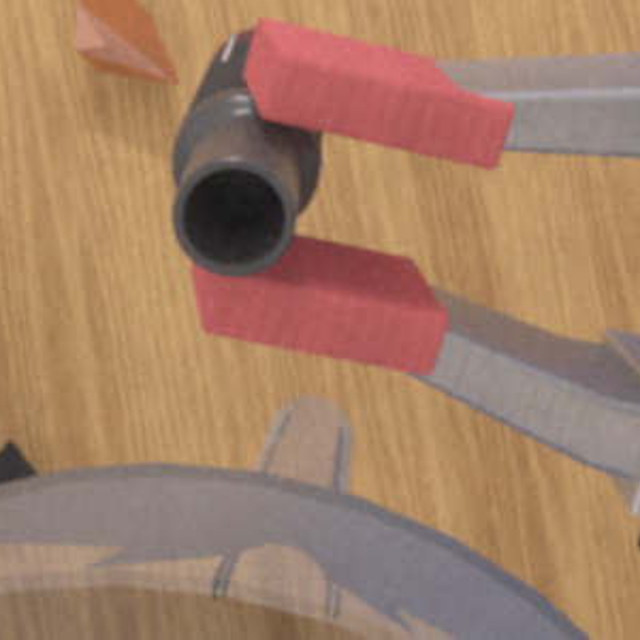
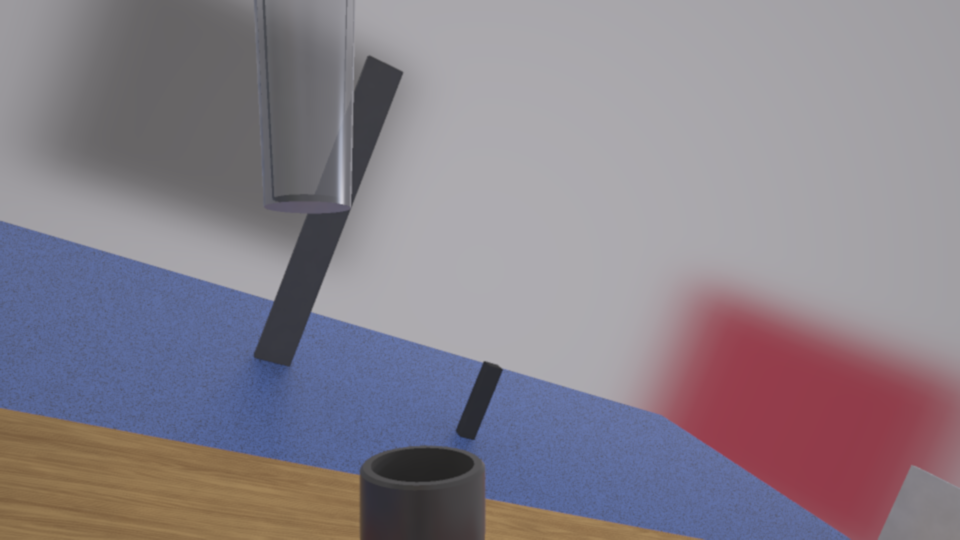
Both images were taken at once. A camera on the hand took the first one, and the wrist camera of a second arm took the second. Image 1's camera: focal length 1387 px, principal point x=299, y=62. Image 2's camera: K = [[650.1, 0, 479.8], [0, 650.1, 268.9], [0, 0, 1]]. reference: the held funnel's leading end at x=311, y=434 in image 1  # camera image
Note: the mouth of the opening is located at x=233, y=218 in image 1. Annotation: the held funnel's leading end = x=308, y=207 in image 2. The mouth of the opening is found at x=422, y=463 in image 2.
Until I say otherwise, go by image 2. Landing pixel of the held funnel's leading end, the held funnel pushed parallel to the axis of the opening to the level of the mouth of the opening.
x=310, y=505

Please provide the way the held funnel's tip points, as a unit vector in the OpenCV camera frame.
[0.03, 1.00, -0.05]

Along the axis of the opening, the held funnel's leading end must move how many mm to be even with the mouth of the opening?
30.0 mm

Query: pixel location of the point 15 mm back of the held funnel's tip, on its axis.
x=306, y=59

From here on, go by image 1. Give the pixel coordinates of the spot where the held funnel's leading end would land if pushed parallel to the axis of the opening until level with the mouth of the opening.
x=314, y=323

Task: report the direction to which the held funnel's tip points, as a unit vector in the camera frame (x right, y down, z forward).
[0.11, -0.19, 0.98]

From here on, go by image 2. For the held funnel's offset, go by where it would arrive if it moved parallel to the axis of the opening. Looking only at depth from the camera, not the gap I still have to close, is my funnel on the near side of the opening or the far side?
It's on the near side.

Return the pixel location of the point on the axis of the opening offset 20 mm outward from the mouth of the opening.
x=422, y=298

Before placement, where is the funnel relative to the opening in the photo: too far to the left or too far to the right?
It's too far to the left.

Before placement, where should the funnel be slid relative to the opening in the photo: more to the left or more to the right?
It should be slid more to the right.

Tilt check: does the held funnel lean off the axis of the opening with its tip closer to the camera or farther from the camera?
closer

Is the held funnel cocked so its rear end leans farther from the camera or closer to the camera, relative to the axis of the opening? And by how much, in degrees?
farther, 5°
